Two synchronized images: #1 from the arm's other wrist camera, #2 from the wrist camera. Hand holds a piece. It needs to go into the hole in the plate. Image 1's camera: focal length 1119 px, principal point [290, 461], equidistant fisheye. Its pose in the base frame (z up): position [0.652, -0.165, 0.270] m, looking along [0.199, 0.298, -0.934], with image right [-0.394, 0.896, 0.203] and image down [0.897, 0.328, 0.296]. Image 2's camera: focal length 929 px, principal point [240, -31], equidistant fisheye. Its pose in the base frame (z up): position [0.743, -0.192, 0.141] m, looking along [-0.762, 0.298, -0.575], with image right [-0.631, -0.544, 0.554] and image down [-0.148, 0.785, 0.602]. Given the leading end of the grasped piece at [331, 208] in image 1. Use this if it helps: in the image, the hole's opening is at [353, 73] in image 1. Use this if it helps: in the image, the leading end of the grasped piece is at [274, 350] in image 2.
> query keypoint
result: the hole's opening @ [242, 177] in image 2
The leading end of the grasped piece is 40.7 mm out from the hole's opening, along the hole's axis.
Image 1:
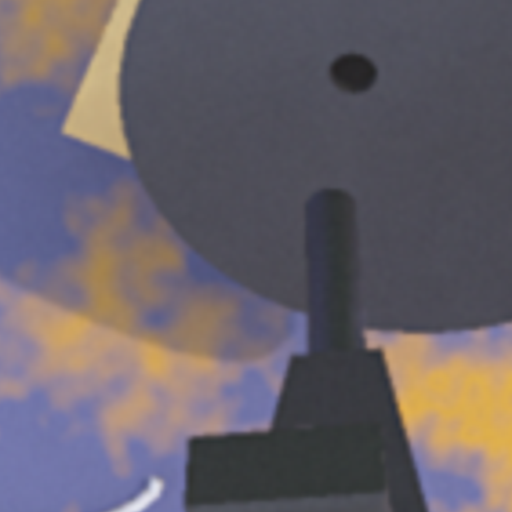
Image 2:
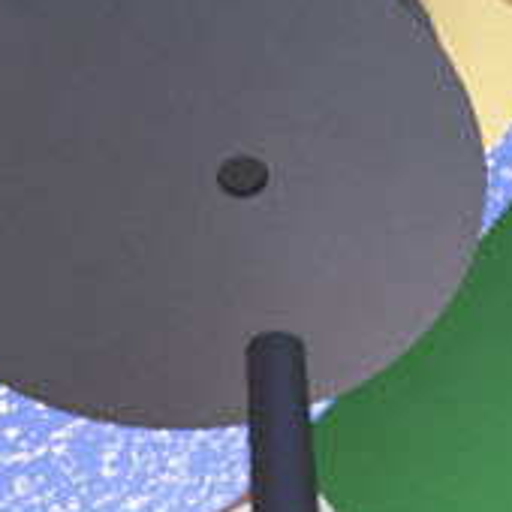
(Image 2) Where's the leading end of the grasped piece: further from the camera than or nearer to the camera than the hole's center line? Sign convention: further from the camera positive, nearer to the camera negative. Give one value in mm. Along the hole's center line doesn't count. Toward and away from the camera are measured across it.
-0.8
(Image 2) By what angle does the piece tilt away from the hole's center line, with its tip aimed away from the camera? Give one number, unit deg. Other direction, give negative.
-5
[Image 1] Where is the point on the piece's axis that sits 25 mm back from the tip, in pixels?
[336, 330]
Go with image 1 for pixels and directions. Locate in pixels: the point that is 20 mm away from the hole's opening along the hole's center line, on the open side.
[347, 139]
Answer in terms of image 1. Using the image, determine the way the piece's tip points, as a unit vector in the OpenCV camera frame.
[0.00, -0.80, 0.60]
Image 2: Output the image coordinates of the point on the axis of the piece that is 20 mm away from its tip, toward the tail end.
[283, 481]
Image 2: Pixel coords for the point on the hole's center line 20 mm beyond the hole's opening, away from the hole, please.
[247, 254]
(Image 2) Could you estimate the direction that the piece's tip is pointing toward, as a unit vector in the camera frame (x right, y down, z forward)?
[-0.02, -0.46, 0.89]
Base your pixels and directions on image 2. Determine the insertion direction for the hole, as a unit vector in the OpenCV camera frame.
[-0.03, -0.37, 0.93]
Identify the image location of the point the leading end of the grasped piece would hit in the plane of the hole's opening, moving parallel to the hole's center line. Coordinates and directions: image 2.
[258, 172]
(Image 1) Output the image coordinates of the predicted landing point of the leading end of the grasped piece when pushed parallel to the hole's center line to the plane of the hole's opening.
[346, 61]
